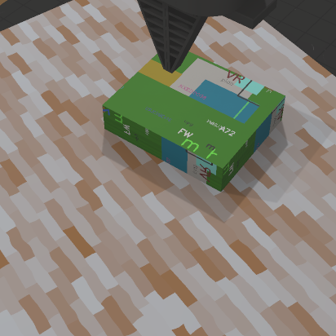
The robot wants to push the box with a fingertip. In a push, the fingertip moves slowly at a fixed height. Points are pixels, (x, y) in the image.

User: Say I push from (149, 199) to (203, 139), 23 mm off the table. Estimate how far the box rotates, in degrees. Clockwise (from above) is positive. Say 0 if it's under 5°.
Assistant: -10
